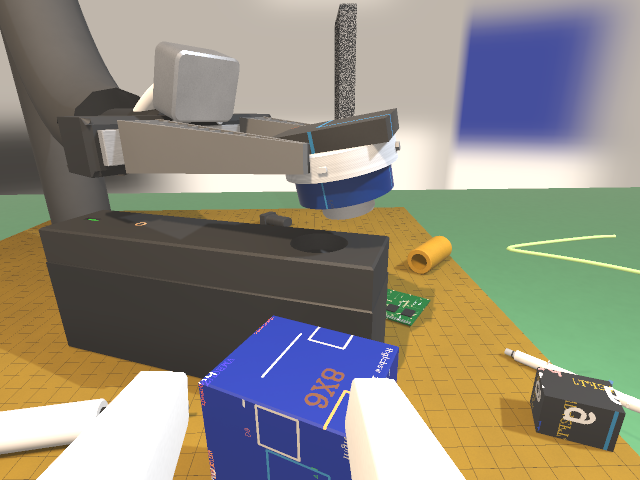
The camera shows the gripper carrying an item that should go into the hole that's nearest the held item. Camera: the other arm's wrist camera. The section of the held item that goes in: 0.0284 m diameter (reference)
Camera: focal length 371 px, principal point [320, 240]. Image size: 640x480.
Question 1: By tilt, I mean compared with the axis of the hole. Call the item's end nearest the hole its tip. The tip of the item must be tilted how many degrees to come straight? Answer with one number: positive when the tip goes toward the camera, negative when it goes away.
+3°
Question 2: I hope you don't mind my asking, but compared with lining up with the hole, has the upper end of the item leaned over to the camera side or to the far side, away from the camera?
Camera side
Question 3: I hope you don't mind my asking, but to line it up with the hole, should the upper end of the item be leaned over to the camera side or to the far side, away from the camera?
Far side
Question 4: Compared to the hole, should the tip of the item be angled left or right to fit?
Left.
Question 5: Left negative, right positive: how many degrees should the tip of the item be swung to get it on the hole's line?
-11°
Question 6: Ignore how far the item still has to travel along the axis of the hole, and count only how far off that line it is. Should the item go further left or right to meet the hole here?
left
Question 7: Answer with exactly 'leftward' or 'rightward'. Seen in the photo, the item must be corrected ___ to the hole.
leftward
